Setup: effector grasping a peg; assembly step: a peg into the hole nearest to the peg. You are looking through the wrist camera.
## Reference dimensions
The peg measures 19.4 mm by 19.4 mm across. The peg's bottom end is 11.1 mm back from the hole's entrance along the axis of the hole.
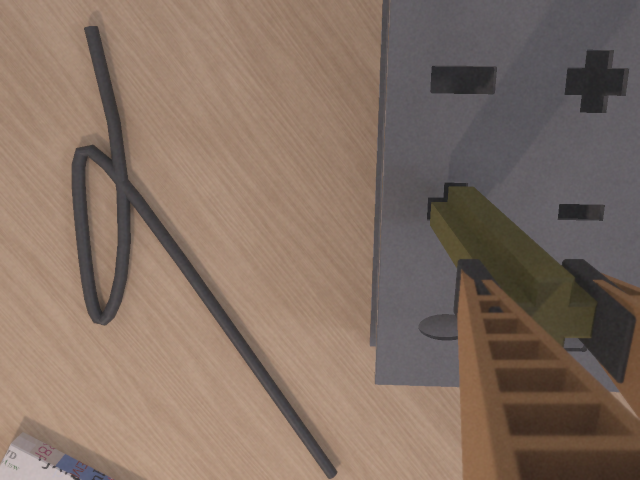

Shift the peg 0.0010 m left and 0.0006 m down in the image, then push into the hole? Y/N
No. That move goes the wrong way. Swing the peg's rear end 2° left and 7° up in the image, pivoting on its tip. Move the peg 0.0010 m right and 0.0006 m down in the image. Then guide it straight in.
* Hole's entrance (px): (454, 209)
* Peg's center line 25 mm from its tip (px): (477, 236)
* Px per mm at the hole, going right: 2.7
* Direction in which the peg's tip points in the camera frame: [0.00, -0.33, 0.95]
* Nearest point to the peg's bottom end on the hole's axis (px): (460, 214)
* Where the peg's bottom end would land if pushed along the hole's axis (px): (451, 208)
